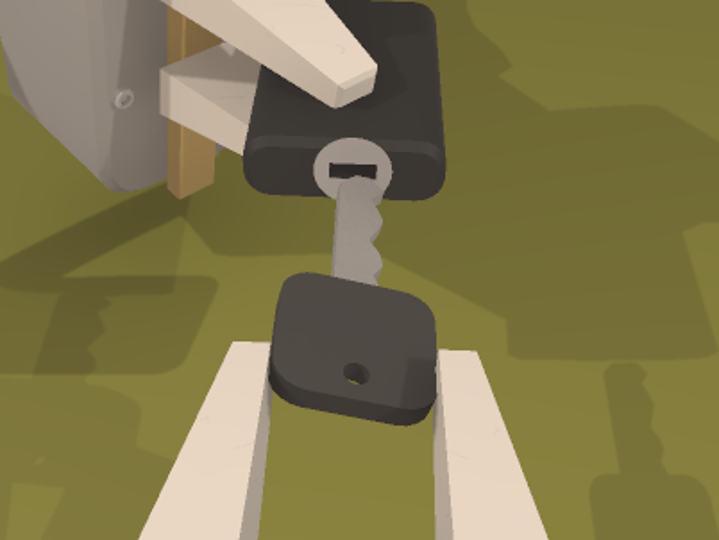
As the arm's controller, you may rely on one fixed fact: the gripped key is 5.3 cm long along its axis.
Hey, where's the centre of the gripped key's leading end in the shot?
(361, 183)
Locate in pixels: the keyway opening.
(352, 171)
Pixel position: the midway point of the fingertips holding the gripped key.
(353, 367)
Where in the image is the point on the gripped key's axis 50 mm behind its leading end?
(352, 390)
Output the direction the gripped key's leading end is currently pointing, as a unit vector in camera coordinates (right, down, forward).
[0.03, -0.69, 0.72]
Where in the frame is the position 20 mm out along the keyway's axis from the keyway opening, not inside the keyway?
(349, 241)
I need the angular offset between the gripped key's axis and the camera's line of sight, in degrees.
35°
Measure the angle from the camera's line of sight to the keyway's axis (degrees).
35°
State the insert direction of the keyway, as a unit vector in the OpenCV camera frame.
[0.03, -0.69, 0.72]
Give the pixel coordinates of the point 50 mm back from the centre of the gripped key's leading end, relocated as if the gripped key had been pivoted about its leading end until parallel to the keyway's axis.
(352, 390)
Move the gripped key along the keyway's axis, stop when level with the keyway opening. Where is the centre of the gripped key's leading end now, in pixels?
(361, 178)
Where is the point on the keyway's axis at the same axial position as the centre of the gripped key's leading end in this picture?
(352, 175)
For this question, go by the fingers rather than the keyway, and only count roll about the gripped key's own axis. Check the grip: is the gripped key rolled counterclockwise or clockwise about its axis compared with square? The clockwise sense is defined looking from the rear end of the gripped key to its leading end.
clockwise
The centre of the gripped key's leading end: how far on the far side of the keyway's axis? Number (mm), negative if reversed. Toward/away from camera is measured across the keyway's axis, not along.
1
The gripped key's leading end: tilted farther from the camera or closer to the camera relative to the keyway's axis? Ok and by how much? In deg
0°
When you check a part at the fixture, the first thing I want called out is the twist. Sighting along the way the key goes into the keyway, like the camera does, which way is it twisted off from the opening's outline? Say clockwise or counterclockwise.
clockwise
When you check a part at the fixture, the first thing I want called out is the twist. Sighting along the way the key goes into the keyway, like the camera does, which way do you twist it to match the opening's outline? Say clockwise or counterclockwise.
counterclockwise
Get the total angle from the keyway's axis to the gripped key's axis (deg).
0°
